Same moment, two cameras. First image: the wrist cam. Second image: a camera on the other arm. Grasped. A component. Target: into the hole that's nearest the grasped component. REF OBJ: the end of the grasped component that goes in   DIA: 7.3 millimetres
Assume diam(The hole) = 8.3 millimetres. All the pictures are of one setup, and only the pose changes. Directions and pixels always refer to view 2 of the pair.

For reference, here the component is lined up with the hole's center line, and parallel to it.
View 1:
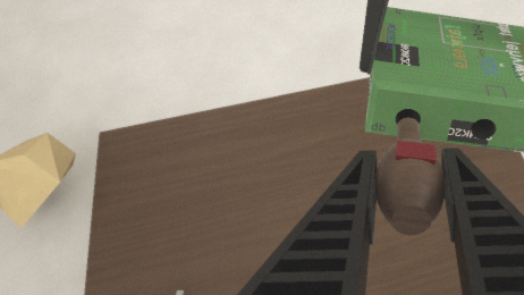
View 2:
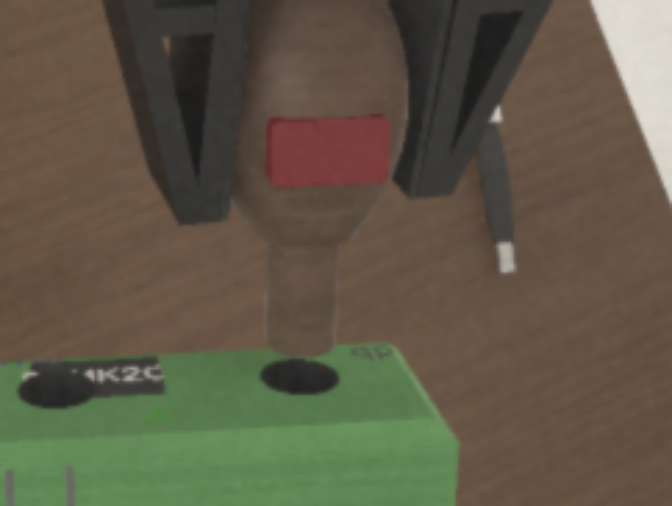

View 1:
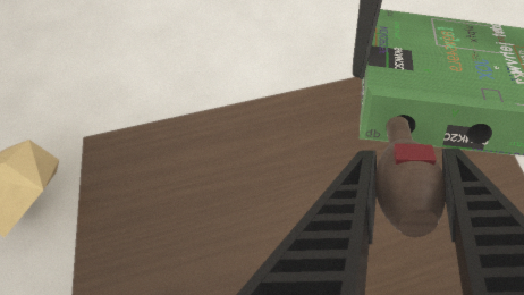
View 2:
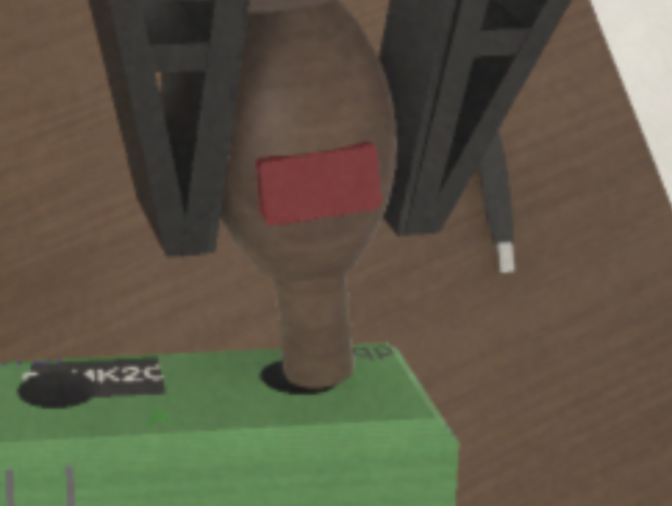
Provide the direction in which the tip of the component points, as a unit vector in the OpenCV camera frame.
[0.13, 0.95, 0.27]
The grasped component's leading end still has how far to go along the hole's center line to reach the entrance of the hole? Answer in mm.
0.6 mm

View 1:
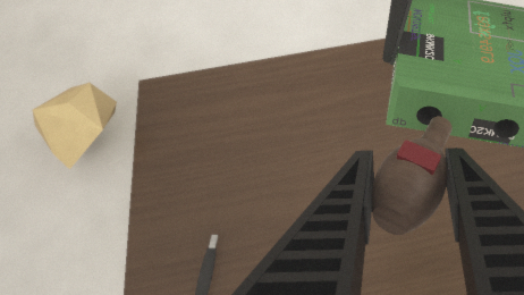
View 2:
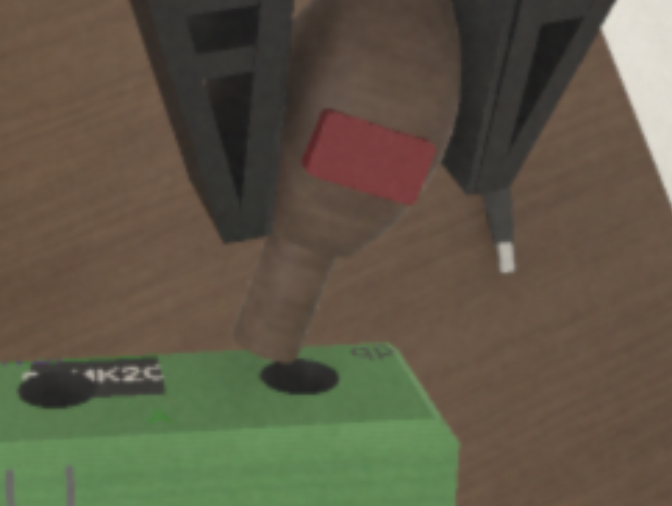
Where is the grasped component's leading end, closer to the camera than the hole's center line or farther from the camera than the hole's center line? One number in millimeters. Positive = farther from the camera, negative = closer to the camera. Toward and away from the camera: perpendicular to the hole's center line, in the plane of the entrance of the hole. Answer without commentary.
-1.4
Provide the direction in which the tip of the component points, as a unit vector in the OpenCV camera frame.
[-0.31, 0.93, 0.21]
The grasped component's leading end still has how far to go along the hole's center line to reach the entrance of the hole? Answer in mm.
3.9 mm
